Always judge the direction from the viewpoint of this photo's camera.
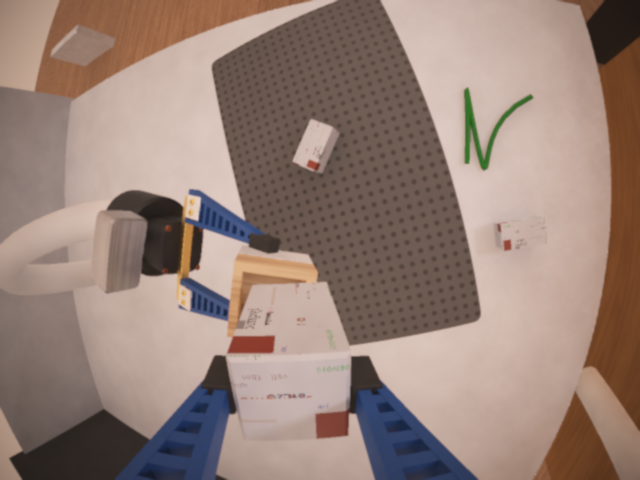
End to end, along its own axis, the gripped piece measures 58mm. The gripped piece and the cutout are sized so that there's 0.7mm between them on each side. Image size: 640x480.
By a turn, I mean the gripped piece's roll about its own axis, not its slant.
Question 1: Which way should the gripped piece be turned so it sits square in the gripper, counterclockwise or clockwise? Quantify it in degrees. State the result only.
Clockwise, 3 deg
